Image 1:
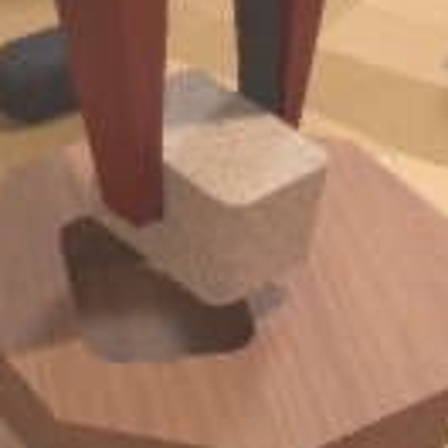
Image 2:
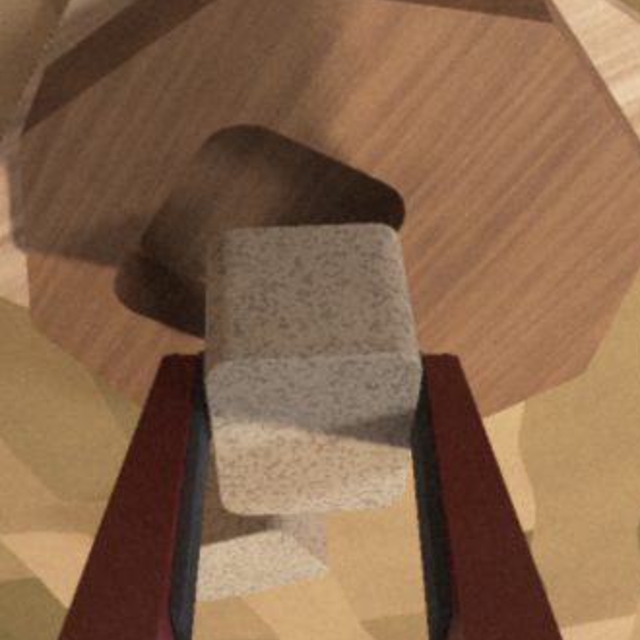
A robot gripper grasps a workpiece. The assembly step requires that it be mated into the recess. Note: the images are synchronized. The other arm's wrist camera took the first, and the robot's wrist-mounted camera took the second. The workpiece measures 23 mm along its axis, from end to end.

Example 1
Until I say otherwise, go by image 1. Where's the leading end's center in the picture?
[197, 232]
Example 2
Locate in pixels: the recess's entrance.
[153, 280]
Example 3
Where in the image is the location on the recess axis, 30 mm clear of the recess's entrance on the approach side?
[162, 153]
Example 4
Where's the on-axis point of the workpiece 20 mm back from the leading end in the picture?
[210, 145]
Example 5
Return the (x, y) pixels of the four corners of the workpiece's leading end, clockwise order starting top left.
[81, 208], [180, 162], [316, 257], [216, 312]
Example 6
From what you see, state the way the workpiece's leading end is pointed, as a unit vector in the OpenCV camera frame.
[-0.04, 0.71, 0.70]
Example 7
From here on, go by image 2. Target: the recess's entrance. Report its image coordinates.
[253, 253]
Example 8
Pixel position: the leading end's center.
[304, 316]
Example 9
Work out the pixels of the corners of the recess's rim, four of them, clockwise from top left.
[226, 108], [424, 201], [275, 366], [99, 299]
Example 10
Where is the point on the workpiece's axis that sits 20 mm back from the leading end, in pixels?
[312, 428]
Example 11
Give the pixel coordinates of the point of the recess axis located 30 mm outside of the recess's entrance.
[247, 413]
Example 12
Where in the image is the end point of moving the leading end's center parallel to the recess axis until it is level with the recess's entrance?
[303, 268]
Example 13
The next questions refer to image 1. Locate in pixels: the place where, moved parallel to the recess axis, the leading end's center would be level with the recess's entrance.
[193, 273]
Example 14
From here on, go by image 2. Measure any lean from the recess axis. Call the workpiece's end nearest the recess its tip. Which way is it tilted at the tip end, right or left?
left
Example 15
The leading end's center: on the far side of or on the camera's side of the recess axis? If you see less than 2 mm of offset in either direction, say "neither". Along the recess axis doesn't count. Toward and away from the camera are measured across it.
Far side
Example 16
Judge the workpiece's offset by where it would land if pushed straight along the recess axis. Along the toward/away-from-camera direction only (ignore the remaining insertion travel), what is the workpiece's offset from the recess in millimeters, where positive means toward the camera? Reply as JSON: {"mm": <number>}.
{"mm": -2.9}
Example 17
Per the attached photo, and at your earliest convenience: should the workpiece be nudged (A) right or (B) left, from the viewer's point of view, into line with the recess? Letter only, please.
B
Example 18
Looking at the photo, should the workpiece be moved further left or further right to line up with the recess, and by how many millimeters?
Further left, 7.7 mm
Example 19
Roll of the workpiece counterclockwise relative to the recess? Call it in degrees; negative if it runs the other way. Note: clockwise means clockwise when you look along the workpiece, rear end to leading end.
31.2
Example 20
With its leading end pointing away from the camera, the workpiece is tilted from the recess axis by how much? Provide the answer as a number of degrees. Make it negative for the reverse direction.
-1.2
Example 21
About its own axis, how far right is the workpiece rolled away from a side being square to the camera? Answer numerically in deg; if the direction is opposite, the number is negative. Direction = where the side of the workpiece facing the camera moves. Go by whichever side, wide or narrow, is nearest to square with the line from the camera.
2.4
